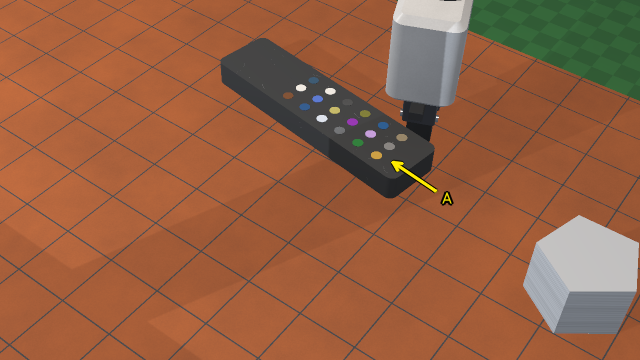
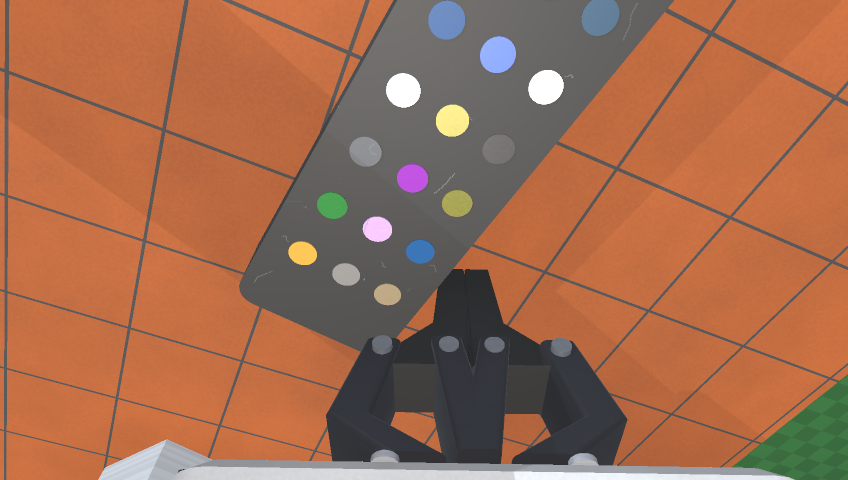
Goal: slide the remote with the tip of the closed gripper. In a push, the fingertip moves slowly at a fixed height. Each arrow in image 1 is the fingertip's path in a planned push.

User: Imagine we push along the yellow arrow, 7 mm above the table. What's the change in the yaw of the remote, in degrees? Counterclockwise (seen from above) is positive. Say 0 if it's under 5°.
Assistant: 0

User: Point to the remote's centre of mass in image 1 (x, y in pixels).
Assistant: (321, 112)
